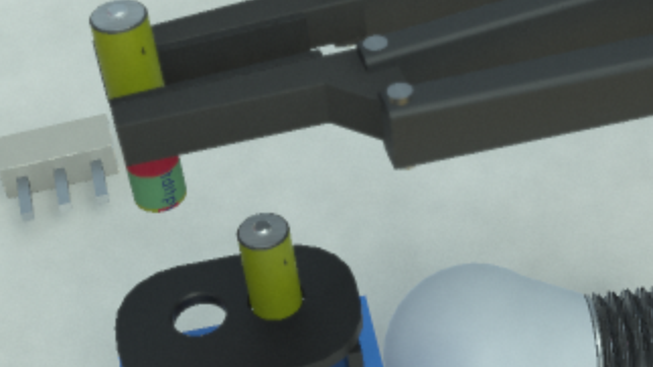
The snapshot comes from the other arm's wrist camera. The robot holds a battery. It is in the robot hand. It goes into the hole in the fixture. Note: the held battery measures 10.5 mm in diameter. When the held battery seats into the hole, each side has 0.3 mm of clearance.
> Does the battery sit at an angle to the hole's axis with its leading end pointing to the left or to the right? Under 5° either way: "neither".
neither

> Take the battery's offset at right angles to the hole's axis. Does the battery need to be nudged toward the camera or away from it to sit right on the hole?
Toward it

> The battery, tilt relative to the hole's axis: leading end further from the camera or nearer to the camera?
nearer

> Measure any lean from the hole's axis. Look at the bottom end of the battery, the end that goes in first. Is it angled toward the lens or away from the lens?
toward
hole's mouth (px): x=198, y=313
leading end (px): x=160, y=195
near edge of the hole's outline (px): x=203, y=332
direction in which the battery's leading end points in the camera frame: [0.06, 0.73, 0.68]
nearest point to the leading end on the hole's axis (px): x=177, y=226
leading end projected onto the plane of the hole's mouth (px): x=182, y=282
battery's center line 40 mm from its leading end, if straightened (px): x=120, y=37
